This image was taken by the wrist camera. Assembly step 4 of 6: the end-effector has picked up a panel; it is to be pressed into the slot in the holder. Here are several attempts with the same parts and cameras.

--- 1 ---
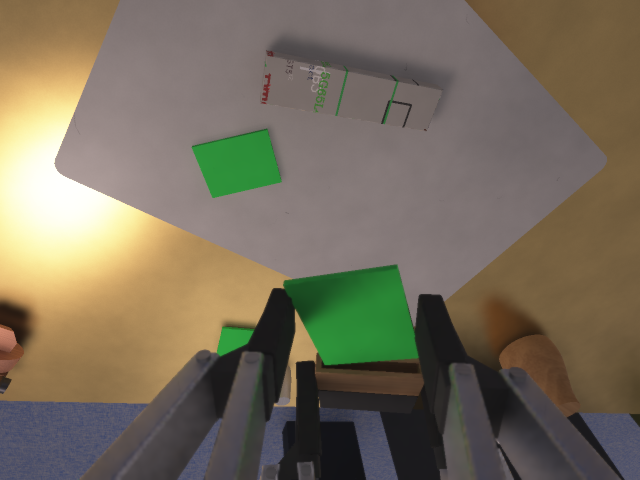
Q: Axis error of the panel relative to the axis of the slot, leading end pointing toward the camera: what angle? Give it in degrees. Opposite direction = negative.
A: 8
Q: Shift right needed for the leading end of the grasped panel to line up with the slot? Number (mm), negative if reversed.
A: 0
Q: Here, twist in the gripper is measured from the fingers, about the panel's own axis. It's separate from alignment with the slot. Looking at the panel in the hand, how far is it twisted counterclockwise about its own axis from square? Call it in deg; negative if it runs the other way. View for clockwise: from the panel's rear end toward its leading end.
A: -1
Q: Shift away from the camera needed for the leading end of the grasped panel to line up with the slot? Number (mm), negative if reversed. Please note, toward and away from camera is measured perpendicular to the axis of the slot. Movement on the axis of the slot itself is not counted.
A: 0
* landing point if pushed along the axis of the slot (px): (370, 365)
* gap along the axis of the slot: 8 mm

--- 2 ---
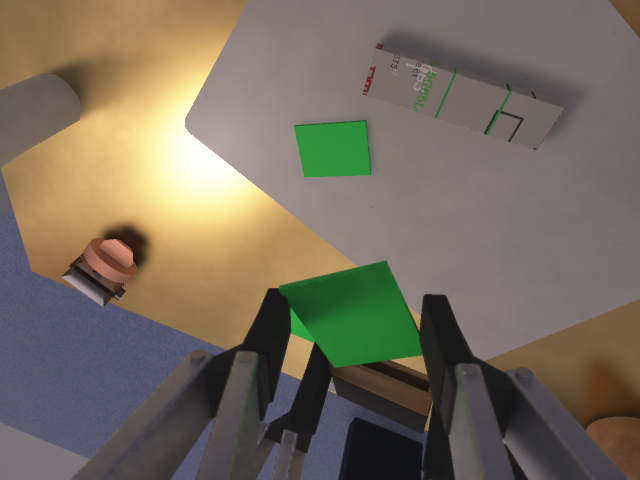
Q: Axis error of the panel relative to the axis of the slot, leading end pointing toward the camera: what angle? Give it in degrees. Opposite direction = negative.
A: 10
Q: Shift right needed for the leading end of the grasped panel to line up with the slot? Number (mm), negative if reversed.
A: 0
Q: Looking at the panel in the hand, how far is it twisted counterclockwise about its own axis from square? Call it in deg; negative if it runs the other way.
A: -2
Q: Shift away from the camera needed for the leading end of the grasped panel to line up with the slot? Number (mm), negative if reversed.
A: 0
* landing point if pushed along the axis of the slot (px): (379, 366)
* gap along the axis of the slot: 8 mm

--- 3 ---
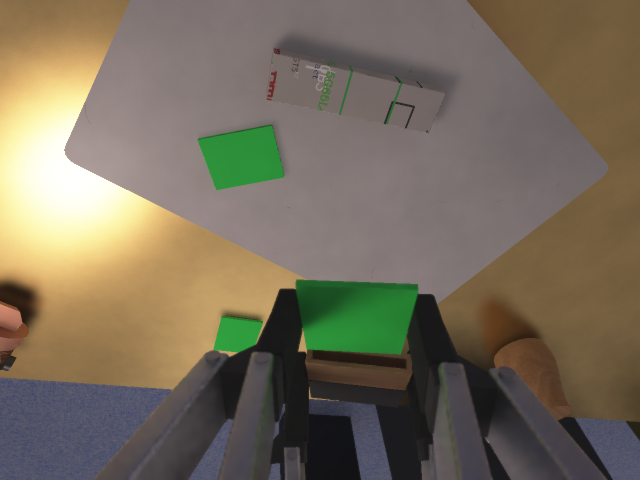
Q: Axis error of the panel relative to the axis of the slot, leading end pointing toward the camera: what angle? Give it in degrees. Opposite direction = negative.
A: 1
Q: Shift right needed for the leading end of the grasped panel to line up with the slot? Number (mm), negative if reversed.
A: 3
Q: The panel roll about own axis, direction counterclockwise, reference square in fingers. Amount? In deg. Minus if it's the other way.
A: 0
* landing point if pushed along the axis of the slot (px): (352, 358)
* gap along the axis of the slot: 10 mm

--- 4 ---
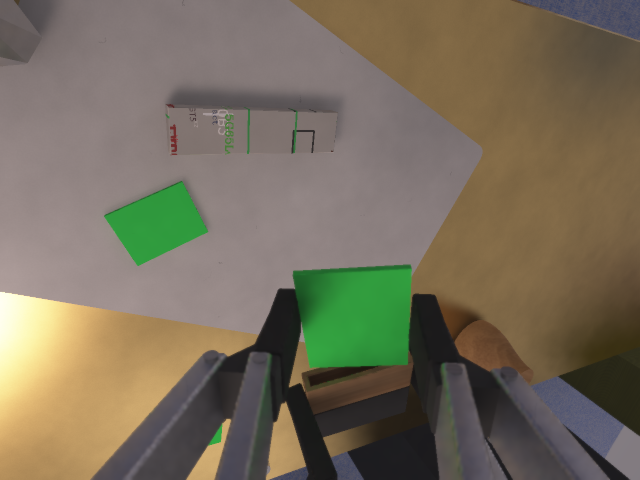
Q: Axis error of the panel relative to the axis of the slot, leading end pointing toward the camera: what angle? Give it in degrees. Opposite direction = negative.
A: 8
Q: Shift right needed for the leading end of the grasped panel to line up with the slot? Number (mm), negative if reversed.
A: 0
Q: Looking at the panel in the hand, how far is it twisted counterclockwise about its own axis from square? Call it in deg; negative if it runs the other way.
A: 3
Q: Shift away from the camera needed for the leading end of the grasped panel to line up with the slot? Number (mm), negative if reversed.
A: 0
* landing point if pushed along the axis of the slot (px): (358, 367)
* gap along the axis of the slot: 3 mm

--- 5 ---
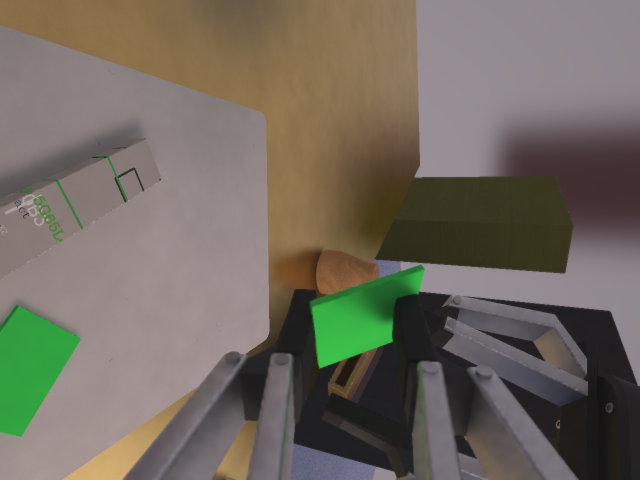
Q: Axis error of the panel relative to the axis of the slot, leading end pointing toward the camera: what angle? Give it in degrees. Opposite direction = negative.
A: 0
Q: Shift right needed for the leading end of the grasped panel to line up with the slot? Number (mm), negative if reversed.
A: -1
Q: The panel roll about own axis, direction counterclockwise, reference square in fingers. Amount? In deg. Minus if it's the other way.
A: 24
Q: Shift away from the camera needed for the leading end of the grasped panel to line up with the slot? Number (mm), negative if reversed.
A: 8
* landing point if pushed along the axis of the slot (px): (361, 359)
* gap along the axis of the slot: 11 mm

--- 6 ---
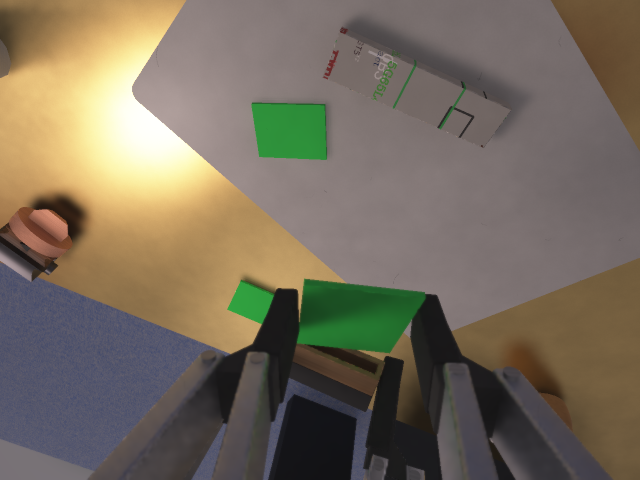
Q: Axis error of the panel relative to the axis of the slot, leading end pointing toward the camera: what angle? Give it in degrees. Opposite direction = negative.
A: -1
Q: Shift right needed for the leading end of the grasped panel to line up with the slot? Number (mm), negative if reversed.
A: -6
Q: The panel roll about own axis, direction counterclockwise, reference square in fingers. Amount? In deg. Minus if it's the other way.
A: 0
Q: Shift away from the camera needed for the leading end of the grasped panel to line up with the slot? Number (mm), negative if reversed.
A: -1
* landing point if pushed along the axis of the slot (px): (342, 349)
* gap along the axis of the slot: 5 mm
